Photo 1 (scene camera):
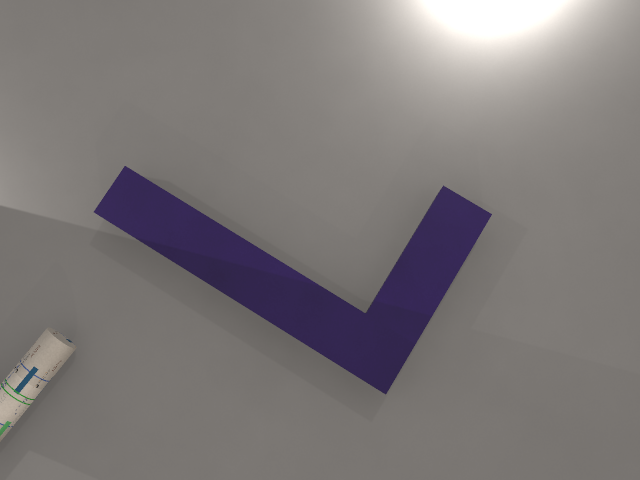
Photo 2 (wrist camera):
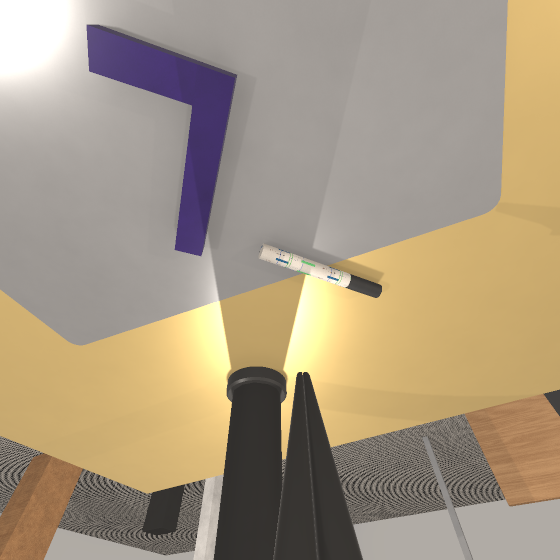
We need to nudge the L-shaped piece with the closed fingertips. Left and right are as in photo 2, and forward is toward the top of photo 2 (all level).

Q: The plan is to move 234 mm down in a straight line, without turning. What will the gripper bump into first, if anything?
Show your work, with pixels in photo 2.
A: Path of the gripper's tip: (302, 377) to (285, 159)
Height above the table: 206 mm to -28 mm
After 207 mm, a finger hits the table at (288, 173).
Answer: The table
